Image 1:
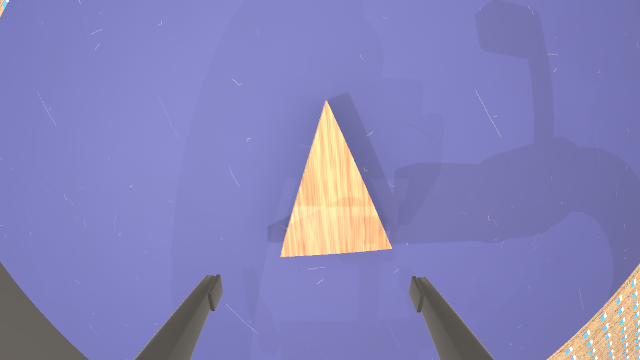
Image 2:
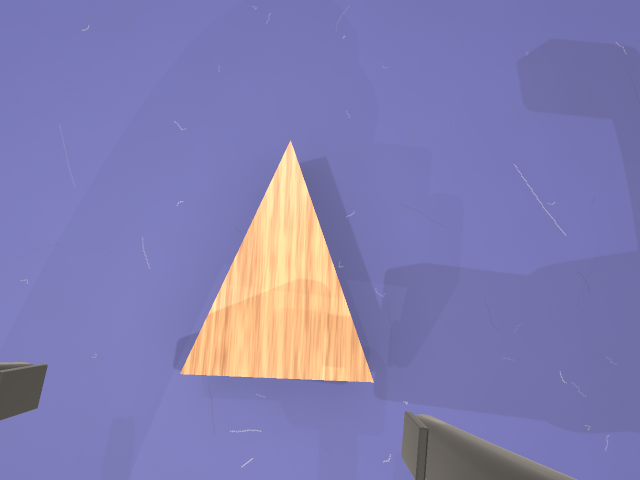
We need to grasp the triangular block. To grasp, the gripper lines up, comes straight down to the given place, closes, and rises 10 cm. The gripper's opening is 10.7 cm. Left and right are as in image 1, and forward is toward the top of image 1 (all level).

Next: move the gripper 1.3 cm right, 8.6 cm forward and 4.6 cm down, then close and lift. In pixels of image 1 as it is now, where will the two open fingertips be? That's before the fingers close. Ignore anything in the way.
(250, 122) and (421, 125)

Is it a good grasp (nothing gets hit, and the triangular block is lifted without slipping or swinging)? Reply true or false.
true
